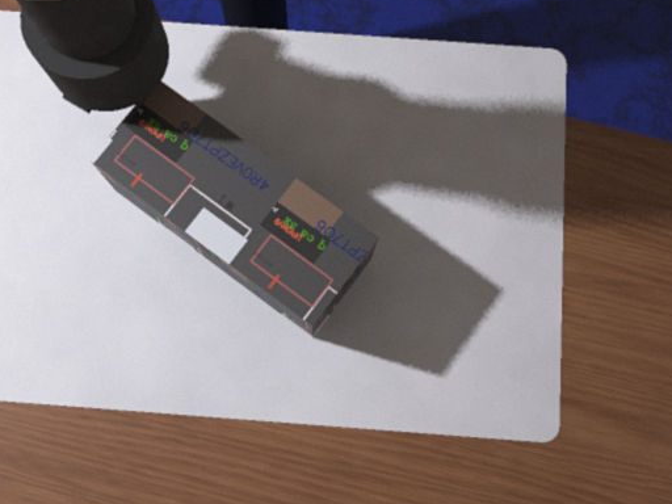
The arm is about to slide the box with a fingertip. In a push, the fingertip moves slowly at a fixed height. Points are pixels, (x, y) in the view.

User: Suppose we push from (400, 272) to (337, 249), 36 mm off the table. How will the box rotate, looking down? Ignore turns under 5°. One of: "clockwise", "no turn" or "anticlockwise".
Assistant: no turn
